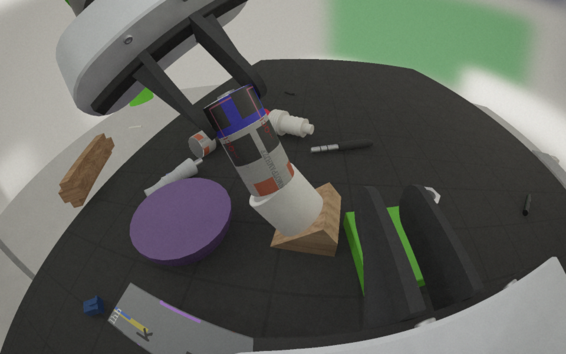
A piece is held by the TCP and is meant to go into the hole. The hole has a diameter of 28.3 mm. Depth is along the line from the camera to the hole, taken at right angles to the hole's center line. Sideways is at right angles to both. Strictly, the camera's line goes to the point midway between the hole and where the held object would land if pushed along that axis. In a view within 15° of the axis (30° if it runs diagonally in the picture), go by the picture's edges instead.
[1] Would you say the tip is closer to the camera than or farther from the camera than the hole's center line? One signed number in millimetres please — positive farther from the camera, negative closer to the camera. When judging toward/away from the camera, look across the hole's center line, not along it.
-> -13.8

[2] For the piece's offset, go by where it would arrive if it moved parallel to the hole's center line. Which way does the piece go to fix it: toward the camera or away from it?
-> Away from the camera, 13.8 mm.

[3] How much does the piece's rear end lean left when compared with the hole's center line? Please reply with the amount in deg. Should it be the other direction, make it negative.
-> -14

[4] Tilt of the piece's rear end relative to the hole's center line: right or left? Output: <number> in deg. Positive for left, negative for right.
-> -14

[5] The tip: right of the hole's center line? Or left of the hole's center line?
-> Right

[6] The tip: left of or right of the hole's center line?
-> Right
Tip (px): [272, 181]
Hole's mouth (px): [270, 183]
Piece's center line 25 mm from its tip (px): [250, 140]
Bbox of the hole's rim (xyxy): [253, 166, 288, 201]
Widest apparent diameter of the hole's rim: 47 px
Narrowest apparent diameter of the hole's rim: 16 px
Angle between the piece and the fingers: 22°
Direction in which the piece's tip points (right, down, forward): [0.41, 0.82, 0.40]
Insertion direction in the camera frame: [0.64, 0.69, 0.34]
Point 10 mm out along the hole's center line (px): [258, 171]
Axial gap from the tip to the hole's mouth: 4.7 mm
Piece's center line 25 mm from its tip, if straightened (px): [239, 147]
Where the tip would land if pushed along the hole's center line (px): [277, 187]
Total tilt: 15°
